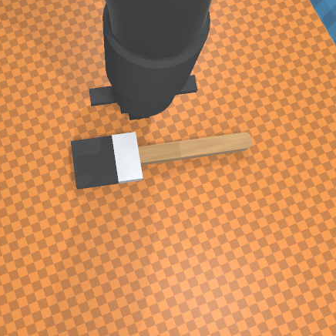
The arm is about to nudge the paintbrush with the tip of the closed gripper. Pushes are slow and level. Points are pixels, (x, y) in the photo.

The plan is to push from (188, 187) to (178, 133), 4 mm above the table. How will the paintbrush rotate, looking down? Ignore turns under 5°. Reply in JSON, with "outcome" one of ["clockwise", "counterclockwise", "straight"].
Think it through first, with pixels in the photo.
In the photo, it goes mostly up.
The center of mass is at (141, 155).
The push's line passes right of the center of mass.
Pushing up, right of the center of mass, turns it counterclockwise.
Answer: {"outcome": "counterclockwise"}
